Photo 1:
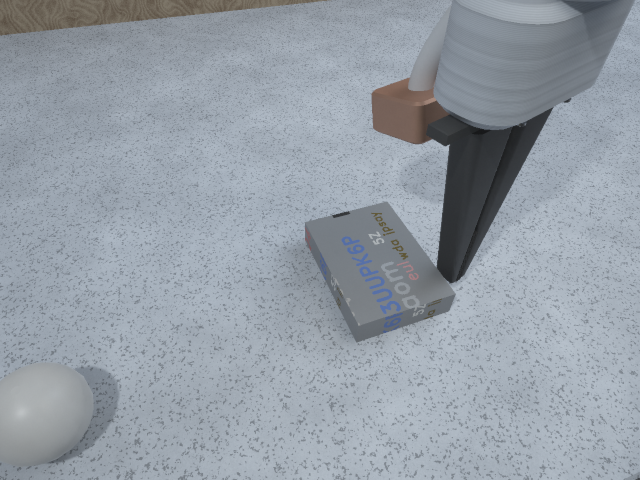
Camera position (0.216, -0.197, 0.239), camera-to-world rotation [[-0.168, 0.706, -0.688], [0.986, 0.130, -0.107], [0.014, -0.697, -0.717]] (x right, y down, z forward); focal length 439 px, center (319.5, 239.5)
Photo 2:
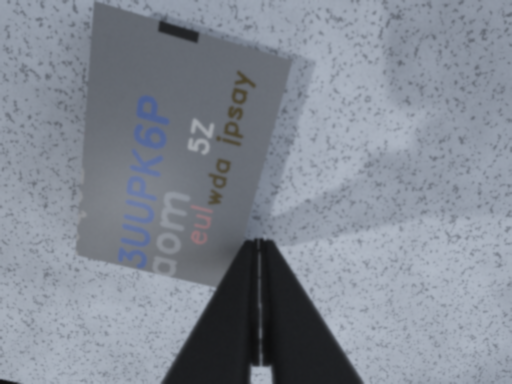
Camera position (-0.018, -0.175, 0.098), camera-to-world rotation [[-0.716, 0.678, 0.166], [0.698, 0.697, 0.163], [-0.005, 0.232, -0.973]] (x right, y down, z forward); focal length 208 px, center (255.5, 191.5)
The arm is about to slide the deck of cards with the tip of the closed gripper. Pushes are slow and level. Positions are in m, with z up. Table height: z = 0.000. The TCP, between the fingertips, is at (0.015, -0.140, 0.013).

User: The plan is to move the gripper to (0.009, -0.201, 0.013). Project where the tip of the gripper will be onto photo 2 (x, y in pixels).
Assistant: (163, 141)

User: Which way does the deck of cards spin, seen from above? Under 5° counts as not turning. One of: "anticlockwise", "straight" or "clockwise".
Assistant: straight

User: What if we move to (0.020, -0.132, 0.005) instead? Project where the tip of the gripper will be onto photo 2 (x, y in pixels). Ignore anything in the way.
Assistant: (262, 260)
